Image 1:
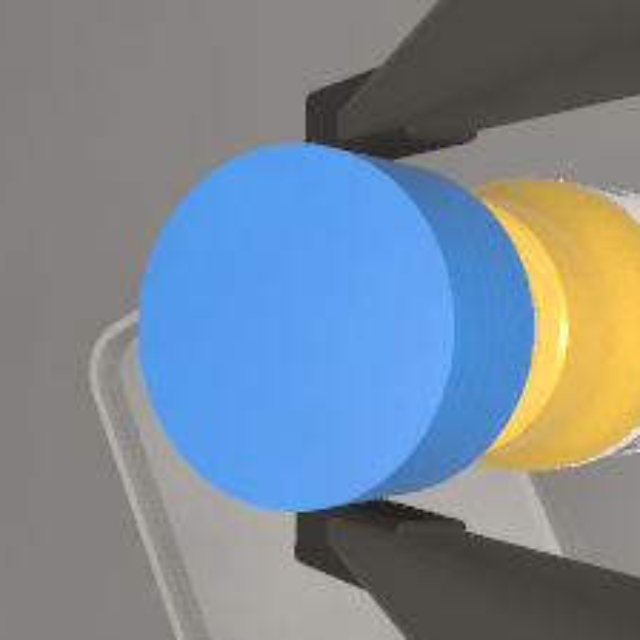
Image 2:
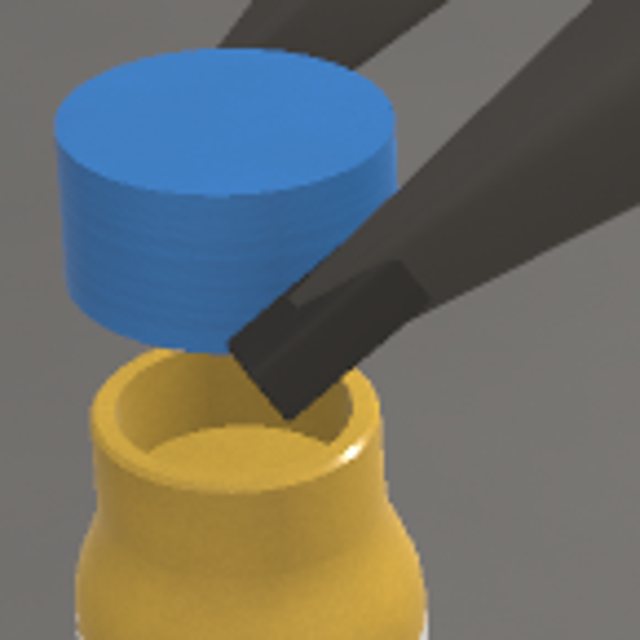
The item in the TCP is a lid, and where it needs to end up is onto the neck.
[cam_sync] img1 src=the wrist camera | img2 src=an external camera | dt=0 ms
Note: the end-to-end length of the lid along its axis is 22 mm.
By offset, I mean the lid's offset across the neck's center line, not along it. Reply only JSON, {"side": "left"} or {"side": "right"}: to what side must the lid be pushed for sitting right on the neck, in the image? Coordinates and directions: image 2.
{"side": "left"}
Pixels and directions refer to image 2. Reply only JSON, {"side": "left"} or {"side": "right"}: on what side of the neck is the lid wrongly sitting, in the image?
{"side": "right"}
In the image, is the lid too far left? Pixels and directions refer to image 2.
No
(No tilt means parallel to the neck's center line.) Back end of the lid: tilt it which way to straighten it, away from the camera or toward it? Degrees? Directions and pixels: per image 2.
Toward the camera, 2°
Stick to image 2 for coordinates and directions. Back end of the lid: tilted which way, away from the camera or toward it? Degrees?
Away from the camera, 2°
